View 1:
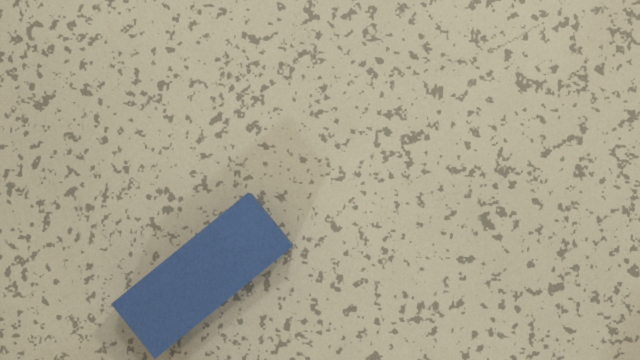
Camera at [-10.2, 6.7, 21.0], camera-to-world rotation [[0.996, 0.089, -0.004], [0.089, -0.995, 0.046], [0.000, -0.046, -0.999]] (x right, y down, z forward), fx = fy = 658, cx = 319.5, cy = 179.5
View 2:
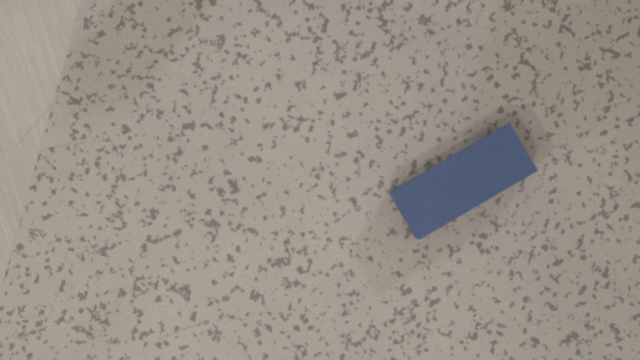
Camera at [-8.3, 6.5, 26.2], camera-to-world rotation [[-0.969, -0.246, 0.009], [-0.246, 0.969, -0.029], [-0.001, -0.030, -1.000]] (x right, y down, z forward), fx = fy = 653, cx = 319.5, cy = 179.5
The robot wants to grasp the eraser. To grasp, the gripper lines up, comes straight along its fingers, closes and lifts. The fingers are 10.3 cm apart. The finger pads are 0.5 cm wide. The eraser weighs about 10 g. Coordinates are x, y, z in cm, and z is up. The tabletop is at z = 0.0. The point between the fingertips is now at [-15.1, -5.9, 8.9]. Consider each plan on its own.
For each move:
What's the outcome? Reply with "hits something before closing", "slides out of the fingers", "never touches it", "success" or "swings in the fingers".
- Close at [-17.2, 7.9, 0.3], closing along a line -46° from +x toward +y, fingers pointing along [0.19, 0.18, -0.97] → hits something before closing
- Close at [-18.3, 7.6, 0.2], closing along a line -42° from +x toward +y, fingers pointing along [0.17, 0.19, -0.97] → hits something before closing
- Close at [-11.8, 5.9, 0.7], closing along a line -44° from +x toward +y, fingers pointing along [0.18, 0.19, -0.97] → success
